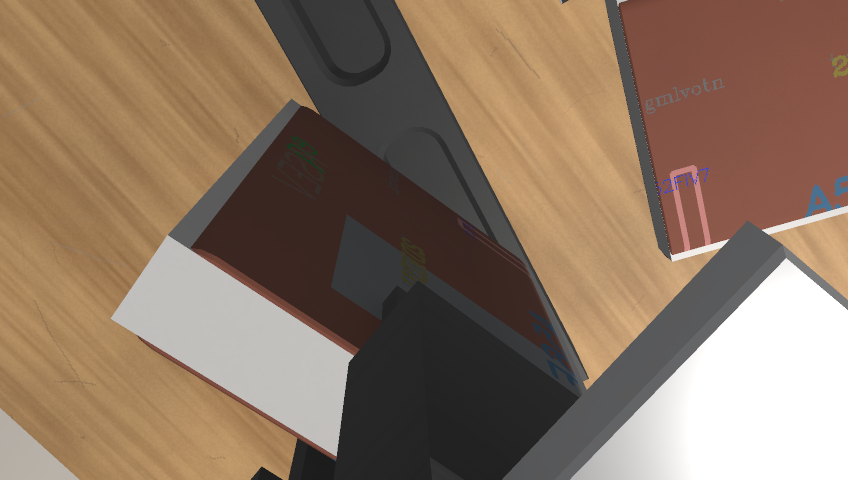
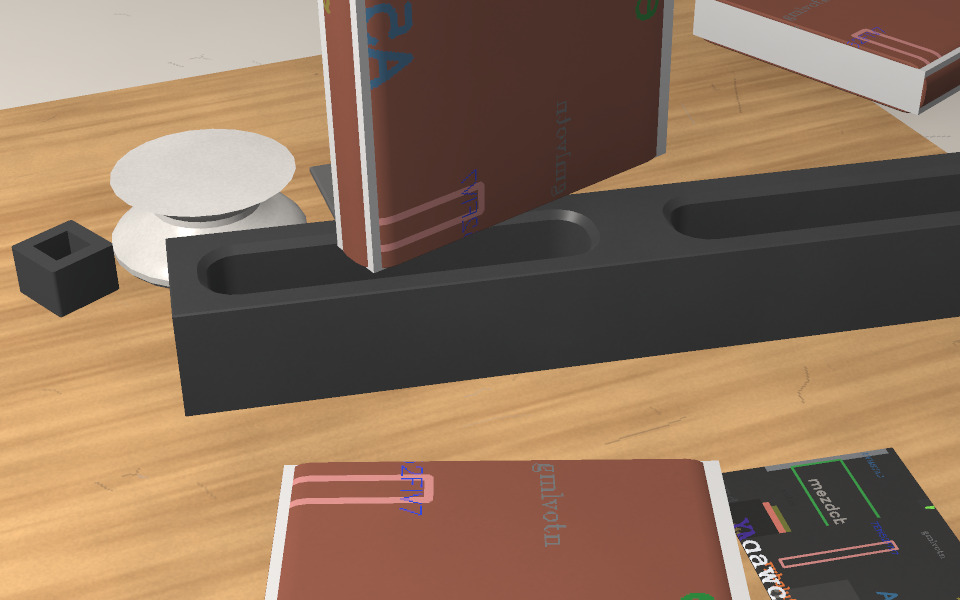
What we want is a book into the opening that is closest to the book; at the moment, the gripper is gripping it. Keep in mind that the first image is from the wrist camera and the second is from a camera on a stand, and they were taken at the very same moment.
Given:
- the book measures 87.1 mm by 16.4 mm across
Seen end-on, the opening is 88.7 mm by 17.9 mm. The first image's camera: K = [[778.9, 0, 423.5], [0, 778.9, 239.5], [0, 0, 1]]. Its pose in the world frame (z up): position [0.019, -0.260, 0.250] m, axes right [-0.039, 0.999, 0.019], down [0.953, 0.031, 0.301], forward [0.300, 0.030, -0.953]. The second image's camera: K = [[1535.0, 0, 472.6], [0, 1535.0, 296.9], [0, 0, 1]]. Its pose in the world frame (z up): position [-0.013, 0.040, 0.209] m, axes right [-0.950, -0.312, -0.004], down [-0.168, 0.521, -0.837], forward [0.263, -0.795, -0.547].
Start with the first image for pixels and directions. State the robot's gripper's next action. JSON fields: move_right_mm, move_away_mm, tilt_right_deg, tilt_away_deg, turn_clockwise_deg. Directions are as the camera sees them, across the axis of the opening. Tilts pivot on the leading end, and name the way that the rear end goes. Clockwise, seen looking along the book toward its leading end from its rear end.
{"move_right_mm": 17.8, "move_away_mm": 21.8, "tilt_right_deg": -1, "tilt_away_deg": -1, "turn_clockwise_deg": 25}

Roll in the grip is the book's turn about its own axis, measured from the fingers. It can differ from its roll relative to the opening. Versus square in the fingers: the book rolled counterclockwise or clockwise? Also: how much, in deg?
Counterclockwise, 2 deg
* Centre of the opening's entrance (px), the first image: [470, 265]
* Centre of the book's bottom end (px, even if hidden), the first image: [403, 208]
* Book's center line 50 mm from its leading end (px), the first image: [404, 269]
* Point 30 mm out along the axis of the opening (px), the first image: [478, 303]
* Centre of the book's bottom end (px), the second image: [507, 198]
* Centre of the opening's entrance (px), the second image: [401, 250]
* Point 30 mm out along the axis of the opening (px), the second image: [397, 132]
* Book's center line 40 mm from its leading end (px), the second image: [506, 39]
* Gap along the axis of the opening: 6 mm
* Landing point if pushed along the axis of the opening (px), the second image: [507, 218]
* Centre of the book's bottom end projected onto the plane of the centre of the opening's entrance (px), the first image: [403, 203]
